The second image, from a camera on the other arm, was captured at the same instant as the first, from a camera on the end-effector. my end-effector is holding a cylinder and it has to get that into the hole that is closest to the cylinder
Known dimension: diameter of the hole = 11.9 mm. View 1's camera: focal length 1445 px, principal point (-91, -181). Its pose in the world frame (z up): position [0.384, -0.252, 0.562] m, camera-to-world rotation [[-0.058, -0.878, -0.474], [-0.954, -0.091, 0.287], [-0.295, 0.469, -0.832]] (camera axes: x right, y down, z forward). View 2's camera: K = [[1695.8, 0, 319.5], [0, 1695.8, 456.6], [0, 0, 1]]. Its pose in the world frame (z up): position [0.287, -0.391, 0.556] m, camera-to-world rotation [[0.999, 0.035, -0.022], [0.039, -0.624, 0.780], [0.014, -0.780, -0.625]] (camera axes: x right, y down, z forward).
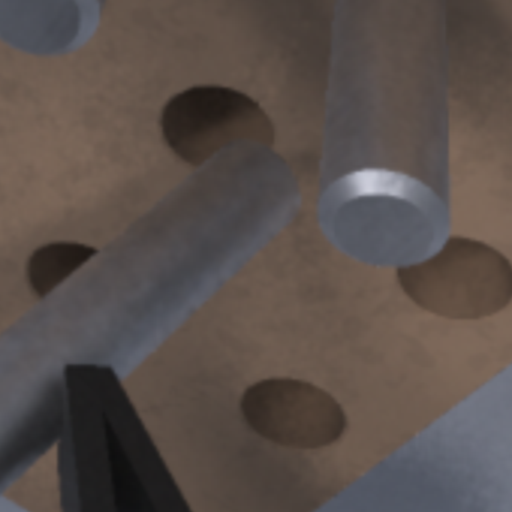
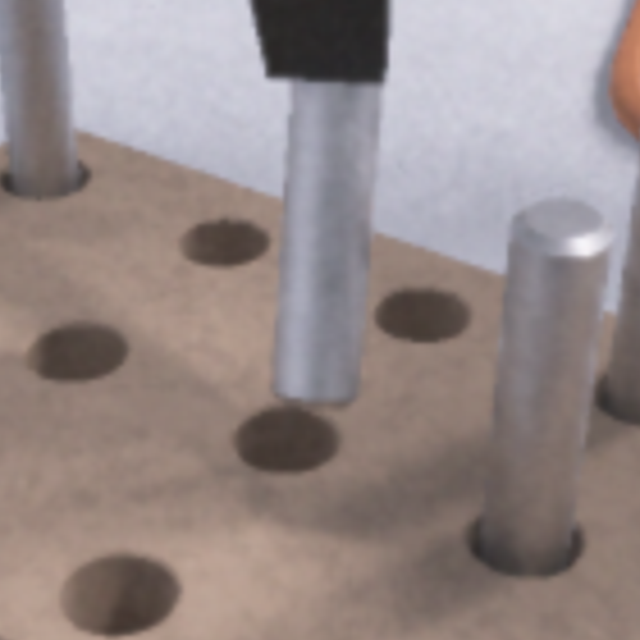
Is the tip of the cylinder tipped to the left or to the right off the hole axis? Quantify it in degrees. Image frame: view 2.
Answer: 4° left
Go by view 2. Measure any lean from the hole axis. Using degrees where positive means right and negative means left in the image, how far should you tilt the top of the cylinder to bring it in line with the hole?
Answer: -4°
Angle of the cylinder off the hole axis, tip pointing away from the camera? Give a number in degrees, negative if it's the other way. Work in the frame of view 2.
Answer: -27
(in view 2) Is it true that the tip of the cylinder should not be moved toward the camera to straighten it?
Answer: Yes
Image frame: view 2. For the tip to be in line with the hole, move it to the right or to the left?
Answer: Left
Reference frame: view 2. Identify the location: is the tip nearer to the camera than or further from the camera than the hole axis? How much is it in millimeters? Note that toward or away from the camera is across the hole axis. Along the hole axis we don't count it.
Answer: 5.9 mm nearer
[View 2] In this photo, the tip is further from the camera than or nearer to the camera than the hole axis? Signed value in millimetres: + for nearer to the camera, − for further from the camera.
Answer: 5.9
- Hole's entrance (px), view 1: (216, 132)
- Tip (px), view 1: (265, 175)
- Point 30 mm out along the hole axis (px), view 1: (177, 349)
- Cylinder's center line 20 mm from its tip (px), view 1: (144, 283)
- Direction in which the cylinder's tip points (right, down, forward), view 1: [0.70, -0.34, 0.62]
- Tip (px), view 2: (314, 403)
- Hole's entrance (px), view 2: (285, 437)
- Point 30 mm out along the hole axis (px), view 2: (285, 203)
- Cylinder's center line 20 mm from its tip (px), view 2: (327, 213)
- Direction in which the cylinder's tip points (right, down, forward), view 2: [-0.07, 0.98, 0.19]
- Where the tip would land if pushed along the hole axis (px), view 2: (313, 471)
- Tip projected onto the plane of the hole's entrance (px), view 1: (273, 116)
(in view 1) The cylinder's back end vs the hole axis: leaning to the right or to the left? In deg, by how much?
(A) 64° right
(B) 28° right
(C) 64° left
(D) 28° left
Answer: D
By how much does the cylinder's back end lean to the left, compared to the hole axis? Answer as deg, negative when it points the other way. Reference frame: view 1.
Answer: 28
